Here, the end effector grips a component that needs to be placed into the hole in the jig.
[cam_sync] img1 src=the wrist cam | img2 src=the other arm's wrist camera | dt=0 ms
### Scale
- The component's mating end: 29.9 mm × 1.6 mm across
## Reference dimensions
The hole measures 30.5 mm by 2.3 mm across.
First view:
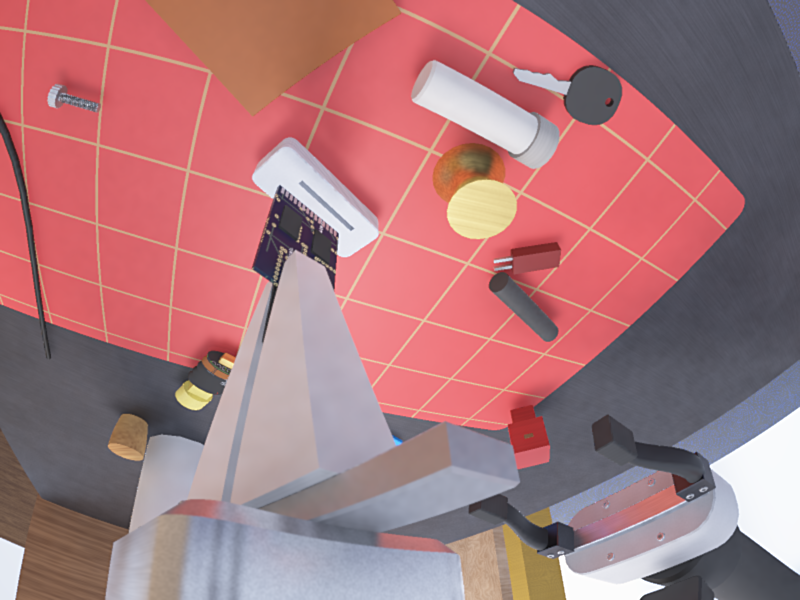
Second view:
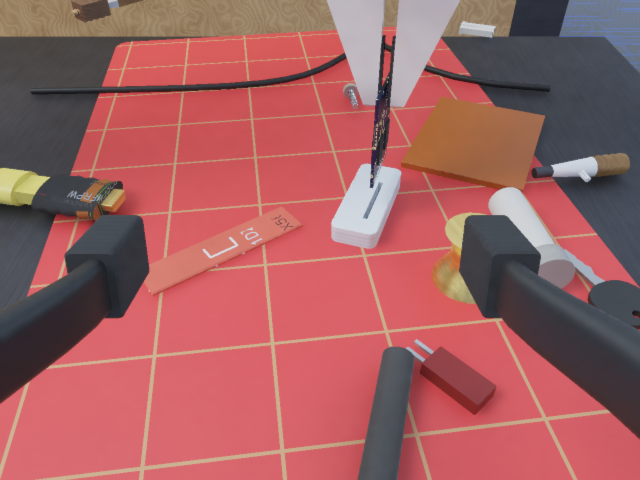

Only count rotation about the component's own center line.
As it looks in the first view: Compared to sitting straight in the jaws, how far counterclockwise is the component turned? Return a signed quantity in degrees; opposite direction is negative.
-8
